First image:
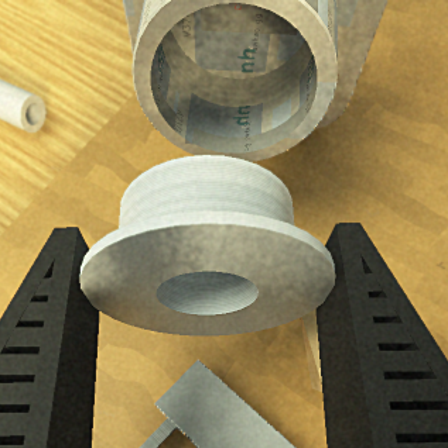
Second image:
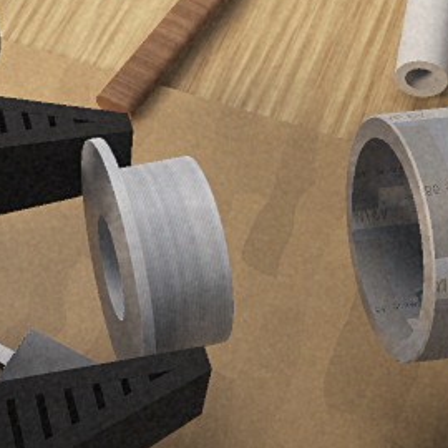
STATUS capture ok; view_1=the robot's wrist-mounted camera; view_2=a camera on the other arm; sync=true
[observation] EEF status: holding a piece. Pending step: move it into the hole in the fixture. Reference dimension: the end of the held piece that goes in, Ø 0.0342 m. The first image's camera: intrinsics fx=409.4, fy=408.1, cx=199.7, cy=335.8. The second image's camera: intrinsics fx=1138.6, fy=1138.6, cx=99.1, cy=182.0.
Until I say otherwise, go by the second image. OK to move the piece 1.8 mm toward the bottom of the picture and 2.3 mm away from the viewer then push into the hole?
Not yet. That move goes the wrong way. Swing the piece's rear end 5° toward the top of the picture and 4° away from the viewer, pivoting on its leading end. Shift the piece 1.8 mm toward the bottom of the picture and 2.3 mm toward the viewer. Then push it straight in.

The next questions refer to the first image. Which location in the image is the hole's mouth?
(232, 92)

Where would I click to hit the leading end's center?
(206, 218)

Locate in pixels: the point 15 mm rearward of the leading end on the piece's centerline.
(207, 285)

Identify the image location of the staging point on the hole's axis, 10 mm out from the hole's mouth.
(228, 127)

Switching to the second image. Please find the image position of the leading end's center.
(203, 249)

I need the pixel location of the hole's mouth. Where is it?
(384, 239)

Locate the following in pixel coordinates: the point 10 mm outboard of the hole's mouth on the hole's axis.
(330, 245)

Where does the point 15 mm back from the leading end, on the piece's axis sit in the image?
(122, 265)

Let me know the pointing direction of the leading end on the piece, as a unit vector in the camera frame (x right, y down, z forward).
[0.97, -0.18, 0.15]

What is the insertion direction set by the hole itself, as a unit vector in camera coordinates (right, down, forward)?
[0.99, -0.11, 0.09]

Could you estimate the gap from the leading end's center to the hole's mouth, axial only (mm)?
32.7 mm

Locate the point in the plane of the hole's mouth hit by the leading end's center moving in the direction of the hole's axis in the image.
(379, 229)

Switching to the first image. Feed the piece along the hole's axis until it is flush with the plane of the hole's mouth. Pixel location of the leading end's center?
(219, 95)

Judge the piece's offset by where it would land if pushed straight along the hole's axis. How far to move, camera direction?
1.2 mm toward the camera.

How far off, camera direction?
1.2 mm too far from the camera.

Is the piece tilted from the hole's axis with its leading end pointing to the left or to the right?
Left

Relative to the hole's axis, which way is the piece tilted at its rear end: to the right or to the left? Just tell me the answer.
Right
